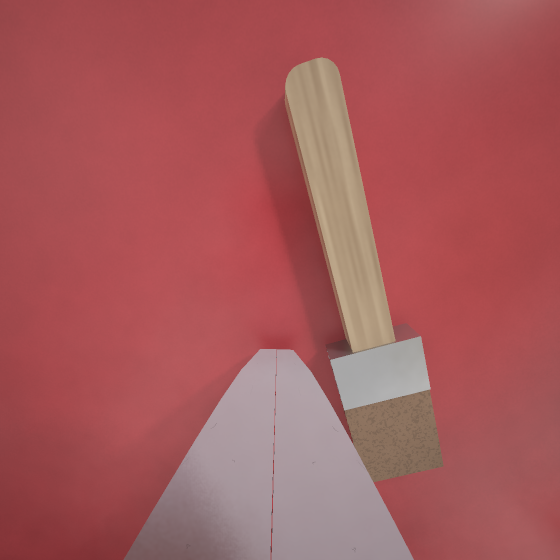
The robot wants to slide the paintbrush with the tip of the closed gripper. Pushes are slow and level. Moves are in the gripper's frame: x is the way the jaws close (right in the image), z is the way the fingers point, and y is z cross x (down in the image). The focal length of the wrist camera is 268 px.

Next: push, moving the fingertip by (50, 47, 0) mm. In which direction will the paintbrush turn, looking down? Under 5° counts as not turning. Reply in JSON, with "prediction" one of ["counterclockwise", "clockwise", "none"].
{"prediction": "counterclockwise"}
